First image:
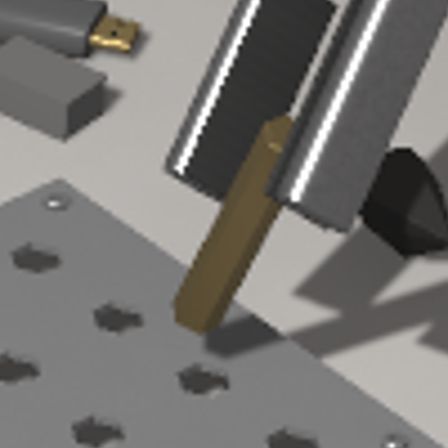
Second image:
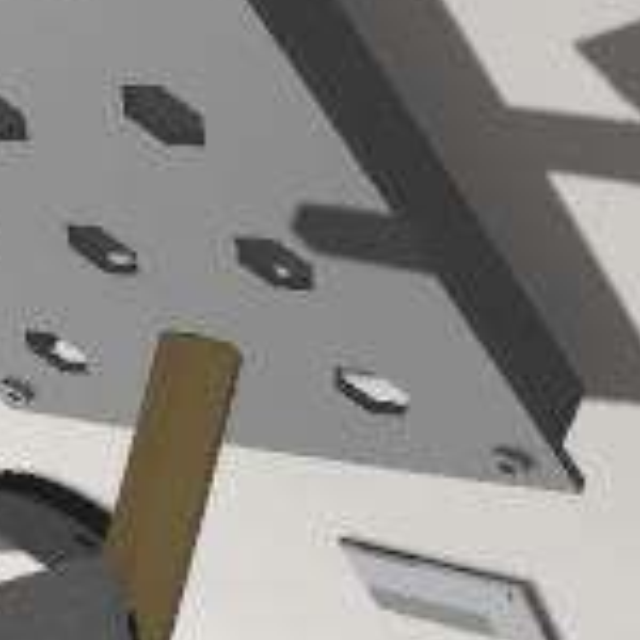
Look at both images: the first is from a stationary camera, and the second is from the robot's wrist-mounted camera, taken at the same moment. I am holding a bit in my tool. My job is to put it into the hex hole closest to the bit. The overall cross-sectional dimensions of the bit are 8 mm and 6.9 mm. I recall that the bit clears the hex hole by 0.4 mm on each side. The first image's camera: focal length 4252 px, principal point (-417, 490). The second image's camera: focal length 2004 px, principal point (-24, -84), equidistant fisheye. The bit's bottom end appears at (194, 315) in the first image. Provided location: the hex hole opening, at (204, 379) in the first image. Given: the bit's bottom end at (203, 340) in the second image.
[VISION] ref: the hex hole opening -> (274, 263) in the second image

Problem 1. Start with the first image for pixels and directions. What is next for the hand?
Tilt the bit's rear end 15° left and 16° to the far side, pivoting on its tip. Shift the bit 0.0022 m right and 0.0019 m to the near side. Then push it straight in.
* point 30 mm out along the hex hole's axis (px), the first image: (216, 221)
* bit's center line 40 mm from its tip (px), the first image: (276, 159)
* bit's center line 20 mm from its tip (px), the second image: (145, 564)
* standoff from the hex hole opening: 0.0108 m
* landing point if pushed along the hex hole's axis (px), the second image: (257, 243)
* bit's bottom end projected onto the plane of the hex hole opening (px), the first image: (191, 371)
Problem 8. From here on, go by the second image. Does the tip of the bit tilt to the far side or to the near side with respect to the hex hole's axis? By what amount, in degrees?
near side, 16°
